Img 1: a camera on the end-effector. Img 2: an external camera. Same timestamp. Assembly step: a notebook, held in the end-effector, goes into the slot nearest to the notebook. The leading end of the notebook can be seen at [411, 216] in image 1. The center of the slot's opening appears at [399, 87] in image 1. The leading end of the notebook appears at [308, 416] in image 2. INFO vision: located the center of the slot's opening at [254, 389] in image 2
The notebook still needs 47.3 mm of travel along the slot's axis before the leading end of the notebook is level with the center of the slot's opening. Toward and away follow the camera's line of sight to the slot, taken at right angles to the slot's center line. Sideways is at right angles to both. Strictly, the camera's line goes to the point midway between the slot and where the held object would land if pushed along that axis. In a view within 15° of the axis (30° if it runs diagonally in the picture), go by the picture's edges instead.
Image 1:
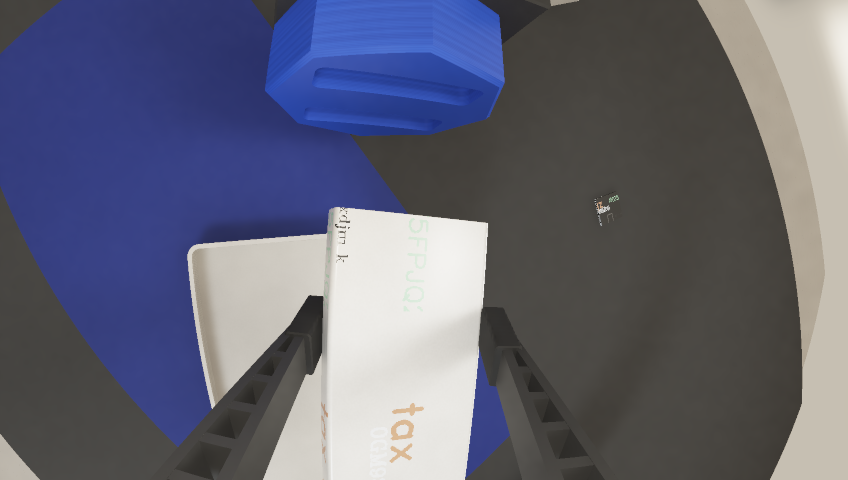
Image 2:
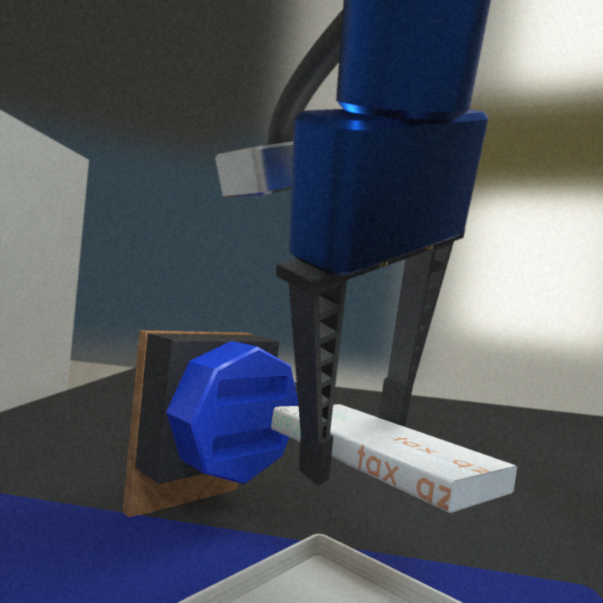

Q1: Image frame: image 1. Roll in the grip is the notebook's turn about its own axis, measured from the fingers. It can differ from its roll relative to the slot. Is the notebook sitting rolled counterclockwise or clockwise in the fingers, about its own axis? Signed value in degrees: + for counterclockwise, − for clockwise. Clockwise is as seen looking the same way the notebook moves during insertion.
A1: -23
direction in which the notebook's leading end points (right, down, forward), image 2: [-0.65, -0.09, 0.75]
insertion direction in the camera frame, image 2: [-0.70, -0.07, 0.71]
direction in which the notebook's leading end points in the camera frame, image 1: [0.06, -1.00, 0.03]
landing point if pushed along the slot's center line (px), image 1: [412, 97]
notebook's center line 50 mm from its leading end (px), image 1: [403, 348]
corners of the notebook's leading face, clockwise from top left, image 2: [273, 406], [341, 404], [338, 424], [270, 429]
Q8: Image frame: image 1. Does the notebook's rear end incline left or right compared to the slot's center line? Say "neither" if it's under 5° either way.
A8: neither
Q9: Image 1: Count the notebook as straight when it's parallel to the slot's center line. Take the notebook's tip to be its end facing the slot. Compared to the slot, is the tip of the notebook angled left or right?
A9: Right.
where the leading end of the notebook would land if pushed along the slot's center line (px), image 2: [261, 400]
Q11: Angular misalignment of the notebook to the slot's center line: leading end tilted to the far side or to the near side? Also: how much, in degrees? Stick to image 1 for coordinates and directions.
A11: 0°
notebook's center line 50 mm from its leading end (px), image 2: [366, 439]
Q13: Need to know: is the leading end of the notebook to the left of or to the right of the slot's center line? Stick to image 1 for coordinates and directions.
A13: right
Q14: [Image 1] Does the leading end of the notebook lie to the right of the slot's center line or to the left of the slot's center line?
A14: right
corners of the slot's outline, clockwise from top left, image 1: [316, 66], [487, 92], [465, 106], [310, 87]
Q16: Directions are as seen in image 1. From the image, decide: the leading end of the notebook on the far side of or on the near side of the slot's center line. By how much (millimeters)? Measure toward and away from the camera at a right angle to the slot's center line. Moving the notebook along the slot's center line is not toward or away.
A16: far side, 10 mm
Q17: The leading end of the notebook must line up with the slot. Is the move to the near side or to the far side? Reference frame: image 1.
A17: near side
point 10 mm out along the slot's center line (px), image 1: [399, 111]
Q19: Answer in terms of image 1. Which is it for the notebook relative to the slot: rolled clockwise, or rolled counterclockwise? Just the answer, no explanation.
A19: clockwise
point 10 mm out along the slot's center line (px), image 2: [263, 392]
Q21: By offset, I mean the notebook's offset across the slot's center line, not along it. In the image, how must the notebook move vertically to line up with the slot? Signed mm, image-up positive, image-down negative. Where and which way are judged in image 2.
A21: +5 mm
